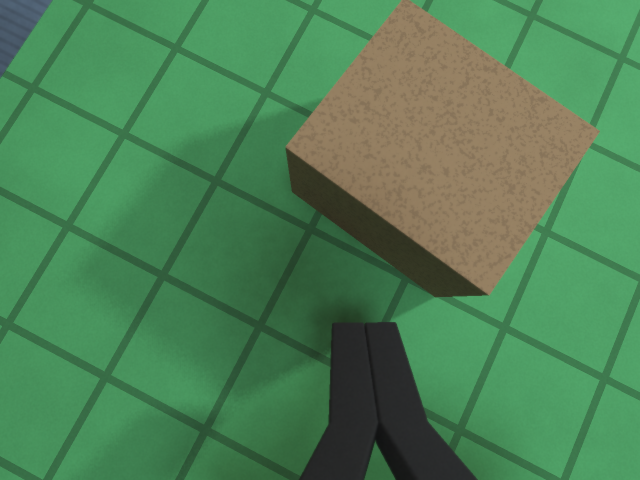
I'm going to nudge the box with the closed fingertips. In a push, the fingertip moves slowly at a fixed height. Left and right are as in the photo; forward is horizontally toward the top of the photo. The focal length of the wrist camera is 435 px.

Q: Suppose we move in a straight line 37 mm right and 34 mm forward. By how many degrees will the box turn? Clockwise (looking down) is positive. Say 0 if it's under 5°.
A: -32
